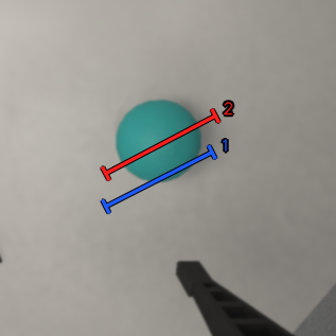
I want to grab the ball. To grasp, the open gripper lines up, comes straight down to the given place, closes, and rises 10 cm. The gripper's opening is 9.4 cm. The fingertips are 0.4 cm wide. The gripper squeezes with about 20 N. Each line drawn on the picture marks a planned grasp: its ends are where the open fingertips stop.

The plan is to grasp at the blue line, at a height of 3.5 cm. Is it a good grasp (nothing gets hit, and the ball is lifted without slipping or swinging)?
No
